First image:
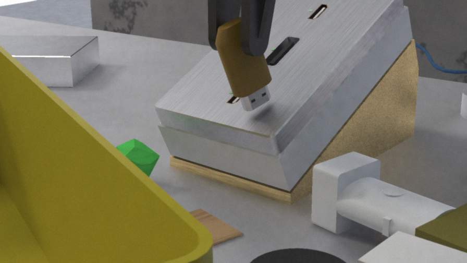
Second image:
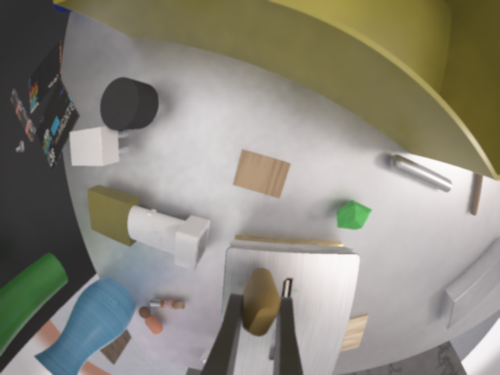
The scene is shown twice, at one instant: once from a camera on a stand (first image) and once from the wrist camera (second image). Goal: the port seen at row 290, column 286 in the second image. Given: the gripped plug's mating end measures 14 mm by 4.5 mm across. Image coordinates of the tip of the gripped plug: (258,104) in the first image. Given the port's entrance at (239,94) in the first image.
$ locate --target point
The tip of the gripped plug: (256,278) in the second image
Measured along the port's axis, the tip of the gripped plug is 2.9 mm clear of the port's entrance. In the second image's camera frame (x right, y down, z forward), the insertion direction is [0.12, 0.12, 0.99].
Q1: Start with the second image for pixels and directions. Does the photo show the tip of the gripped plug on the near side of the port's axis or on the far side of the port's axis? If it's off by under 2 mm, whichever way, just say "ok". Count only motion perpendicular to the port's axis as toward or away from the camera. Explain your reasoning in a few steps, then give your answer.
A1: The second image: tip at (256,278), port at (286,290)
The first image: tip at (258,104), port at (239,94)
Let g be the gap along the axis, d the offset away from the second image's camera, and s the offset to the right in the second image
s ≈ -16.0 mm
In the second image it looks -10.5 mm out along the axis: 0.35 g + 0.92 d + 0.18 s = -10.5
In the first image it looks -7.2 mm out along the axis: 0.83 g + 0.44 d + 0.34 s = -7.2
Solving: g = 2.8 mm, d = -9.4 mm
=> near side

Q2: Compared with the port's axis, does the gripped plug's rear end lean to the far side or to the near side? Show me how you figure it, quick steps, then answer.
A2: If it were straight, the gripped plug would be seen about 17° from end-on
It's seen about 23° from end-on
Its rear end leans 23 - 17 = 6° to the far side, so its tip points to the near side
=> far side

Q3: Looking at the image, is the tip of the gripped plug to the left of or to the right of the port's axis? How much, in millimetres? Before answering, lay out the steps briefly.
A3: Tip at (256,278), port at (286,290)
Gap along the axis ≈ 2.9 mm
Pushed straight in, it lands at (256,276)
Its miss has a component of 29.6 px left
Scale that way ≈ 1.85 px/mm
Offset = 29.6 / 1.85 = 16.0 mm
=> 16.0 mm left

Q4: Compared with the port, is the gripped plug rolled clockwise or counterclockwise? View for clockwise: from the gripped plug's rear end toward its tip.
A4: clockwise

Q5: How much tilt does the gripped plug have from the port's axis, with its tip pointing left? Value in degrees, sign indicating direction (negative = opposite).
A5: 6

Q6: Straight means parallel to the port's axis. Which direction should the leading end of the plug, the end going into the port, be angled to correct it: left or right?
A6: right
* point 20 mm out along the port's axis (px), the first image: (227,60)
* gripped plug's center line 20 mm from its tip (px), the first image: (245,66)
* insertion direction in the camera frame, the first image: [0.27, 0.76, 0.60]
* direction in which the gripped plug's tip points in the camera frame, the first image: [0.30, 0.83, 0.46]
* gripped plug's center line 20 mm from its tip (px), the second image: (258,295)
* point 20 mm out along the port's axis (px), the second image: (290,304)
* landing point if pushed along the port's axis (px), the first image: (260,109)
